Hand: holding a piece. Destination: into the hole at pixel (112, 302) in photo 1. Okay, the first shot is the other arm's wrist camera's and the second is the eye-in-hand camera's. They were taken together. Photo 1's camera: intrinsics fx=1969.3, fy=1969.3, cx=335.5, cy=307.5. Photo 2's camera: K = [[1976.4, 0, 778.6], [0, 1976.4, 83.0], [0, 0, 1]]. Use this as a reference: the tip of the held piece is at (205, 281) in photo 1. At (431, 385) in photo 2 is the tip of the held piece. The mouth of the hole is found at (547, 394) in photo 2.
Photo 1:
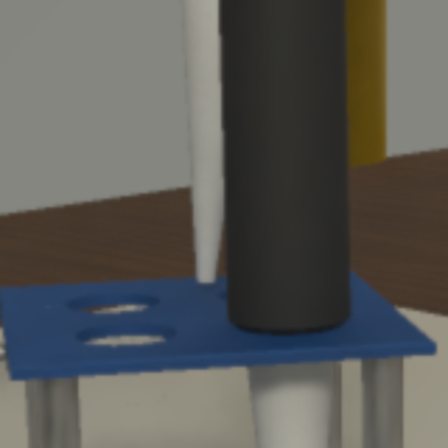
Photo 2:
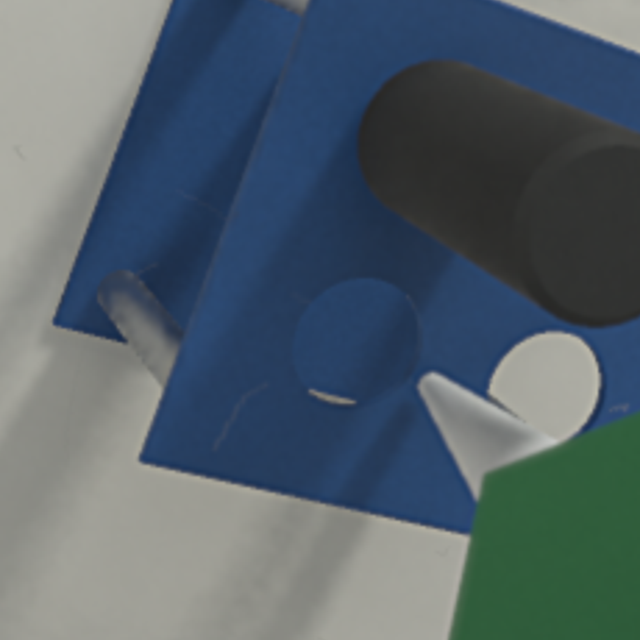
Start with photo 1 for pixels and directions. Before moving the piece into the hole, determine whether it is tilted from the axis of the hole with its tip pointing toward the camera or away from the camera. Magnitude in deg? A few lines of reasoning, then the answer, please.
If it were straight, the piece would be seen about 79° from end-on
It's seen about 80° from end-on
Its back end leans 80 - 79 = 1° away from the camera, so its tip points toward the camera
Answer: Toward, 1 degree
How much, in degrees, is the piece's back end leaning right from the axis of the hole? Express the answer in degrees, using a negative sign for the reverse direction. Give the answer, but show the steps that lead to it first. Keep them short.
Tip at (205, 281)
30 mm back along its center line: (215, 55)
If it were straight, that would be at (198, 55)
The difference has a component of 16.6 px right
At about 7.65 px/mm, that's 16.6 / 7.65 = 2.2 mm
Its back end leans asin(2.2 / 30) = 4° that way, so its tip points left
Answer: 4
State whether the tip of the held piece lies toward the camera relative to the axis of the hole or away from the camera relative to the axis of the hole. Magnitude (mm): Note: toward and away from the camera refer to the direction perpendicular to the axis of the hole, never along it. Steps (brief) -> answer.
Photo 1: tip at (205, 281), hole at (112, 302)
Photo 2: tip at (431, 385), hole at (547, 394)
Let g be the gap along the axis, d the offset away from photo 1's camera, and s the offset to the right in photo 1
s ≈ 12.5 mm
In photo 1 it looks 2.4 mm out along the axis: 0.98 g + 0.19 d = 2.4
In photo 2 it looks 5.8 mm across the axis (down is positive): 0.97 d + 0.23 s = 5.8
Solving: g = 1.9 mm, d = 3.0 mm
Answer: Away, 3.0 mm
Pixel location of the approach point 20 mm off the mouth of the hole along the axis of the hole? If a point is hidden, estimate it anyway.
(105, 151)
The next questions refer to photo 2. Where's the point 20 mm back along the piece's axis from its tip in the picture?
(491, 447)
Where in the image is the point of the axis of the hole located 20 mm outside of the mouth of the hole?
(631, 456)
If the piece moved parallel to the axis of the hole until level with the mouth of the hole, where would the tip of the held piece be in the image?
(425, 380)
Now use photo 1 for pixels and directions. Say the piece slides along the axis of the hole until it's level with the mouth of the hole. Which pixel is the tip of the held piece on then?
(206, 294)
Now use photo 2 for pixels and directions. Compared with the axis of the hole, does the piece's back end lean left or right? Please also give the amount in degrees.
Left, 4 degrees
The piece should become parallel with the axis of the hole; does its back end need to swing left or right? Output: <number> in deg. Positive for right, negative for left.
4
